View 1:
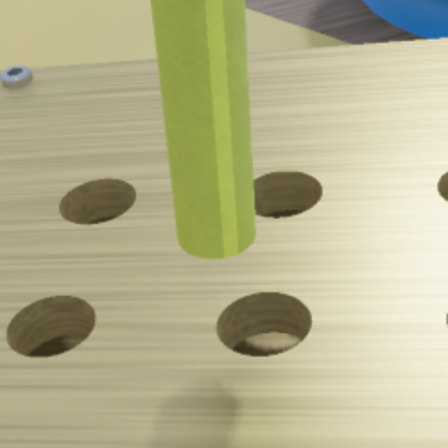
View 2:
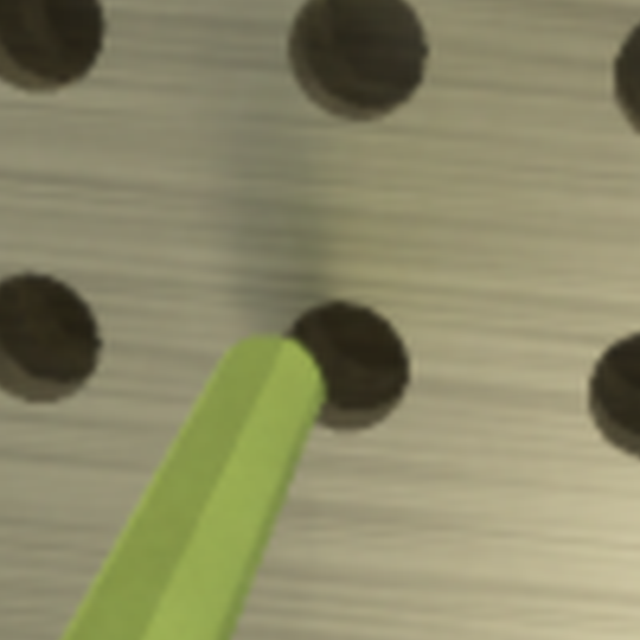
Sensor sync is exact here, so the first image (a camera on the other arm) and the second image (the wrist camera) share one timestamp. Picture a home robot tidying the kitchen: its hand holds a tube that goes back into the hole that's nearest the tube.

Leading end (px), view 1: (216, 234)
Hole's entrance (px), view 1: (263, 323)
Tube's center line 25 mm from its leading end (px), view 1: (201, 46)
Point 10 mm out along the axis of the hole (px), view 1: (255, 263)
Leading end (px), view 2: (267, 388)
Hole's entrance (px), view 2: (343, 367)
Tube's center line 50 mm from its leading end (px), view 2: (181, 572)
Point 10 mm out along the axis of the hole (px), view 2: (325, 395)
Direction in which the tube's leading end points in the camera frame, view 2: [0.01, -0.33, 0.94]
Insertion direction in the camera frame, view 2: [0.07, -0.33, 0.94]
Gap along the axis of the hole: 14 mm
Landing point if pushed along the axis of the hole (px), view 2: (295, 351)
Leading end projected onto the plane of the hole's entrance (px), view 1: (230, 317)
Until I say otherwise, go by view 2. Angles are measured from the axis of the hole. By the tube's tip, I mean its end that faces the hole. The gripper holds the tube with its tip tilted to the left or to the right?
The tip is tilted to the left.
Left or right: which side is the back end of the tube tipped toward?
Right
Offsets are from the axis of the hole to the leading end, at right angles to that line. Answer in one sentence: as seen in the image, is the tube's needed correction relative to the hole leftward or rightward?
Its needed correction is rightward.
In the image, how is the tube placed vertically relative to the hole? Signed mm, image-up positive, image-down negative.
+1 mm
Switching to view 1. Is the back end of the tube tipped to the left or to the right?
right
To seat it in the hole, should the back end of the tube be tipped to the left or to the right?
left
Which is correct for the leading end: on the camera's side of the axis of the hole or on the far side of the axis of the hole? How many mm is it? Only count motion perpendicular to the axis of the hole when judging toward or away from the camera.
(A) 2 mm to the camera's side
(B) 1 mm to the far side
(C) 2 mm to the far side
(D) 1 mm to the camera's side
C
